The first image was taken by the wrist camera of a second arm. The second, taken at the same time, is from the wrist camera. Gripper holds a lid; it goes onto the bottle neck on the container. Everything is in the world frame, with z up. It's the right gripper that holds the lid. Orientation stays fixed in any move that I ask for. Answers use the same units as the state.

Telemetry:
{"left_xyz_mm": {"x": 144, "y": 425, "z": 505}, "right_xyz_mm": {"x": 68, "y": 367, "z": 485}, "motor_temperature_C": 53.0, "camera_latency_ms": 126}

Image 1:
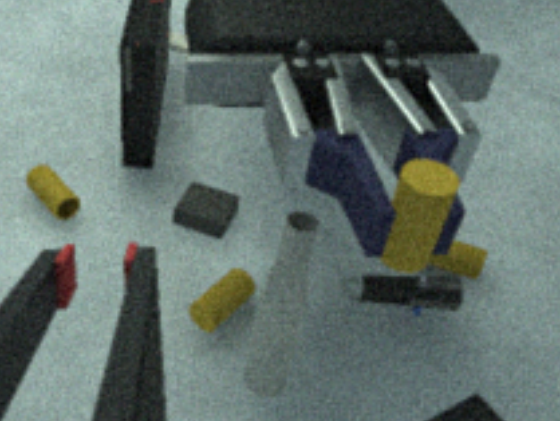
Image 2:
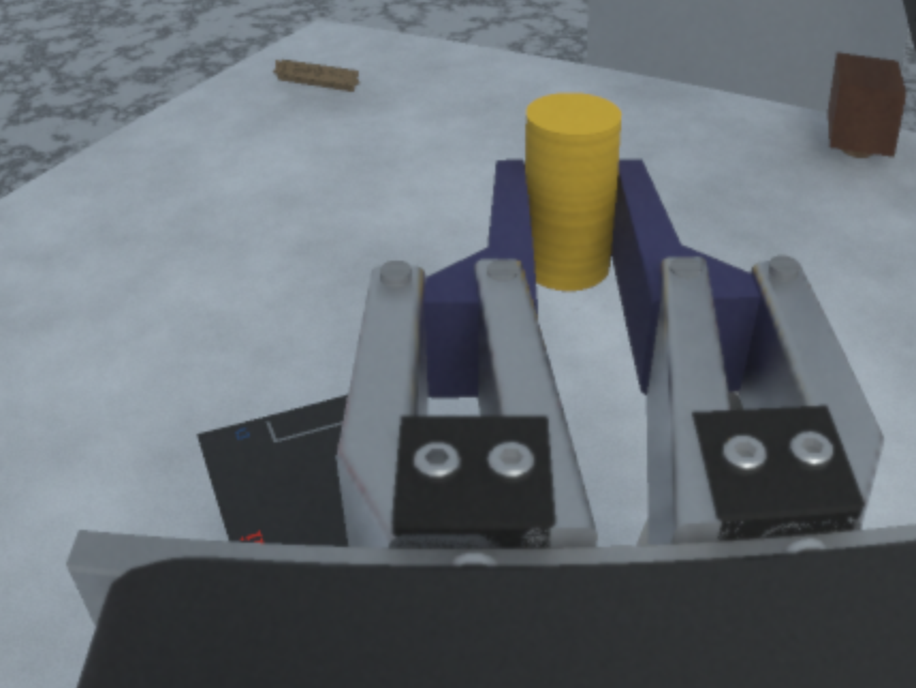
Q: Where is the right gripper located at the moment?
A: {"x": 68, "y": 367, "z": 485}
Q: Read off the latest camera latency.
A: 126 ms
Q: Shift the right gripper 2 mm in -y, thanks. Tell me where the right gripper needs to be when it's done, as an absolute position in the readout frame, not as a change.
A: {"x": 68, "y": 365, "z": 485}
